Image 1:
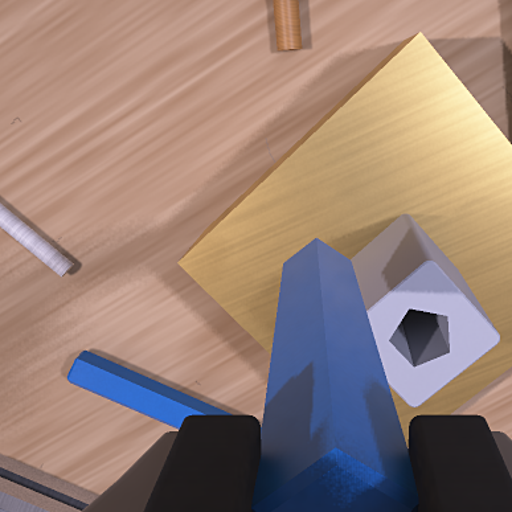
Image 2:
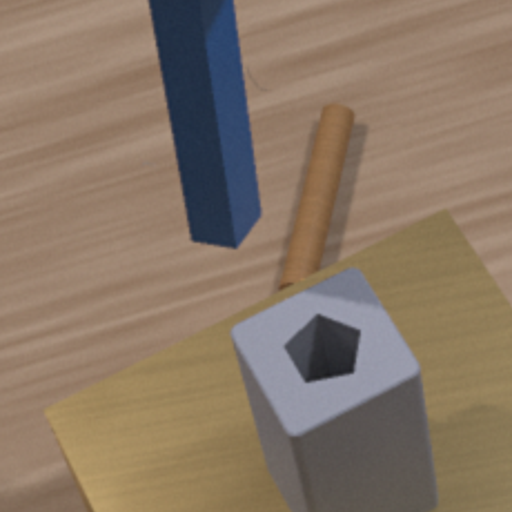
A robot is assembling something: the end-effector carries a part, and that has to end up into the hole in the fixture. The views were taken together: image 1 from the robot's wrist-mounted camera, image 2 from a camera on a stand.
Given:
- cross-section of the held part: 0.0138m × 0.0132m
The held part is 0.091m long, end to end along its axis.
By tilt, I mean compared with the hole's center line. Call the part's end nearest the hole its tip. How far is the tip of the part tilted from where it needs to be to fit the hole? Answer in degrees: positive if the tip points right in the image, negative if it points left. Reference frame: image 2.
-3°

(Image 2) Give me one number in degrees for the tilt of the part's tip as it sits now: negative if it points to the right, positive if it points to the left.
+3°

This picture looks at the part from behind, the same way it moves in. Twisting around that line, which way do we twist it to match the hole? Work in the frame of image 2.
Counterclockwise.

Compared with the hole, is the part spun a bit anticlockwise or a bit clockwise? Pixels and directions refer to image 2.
clockwise

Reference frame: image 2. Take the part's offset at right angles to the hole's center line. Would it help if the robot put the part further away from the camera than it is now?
No

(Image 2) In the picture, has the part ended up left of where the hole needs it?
Yes

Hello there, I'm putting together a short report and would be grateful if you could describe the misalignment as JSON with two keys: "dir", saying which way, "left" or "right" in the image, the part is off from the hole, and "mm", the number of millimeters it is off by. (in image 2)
{"dir": "left", "mm": 12.6}
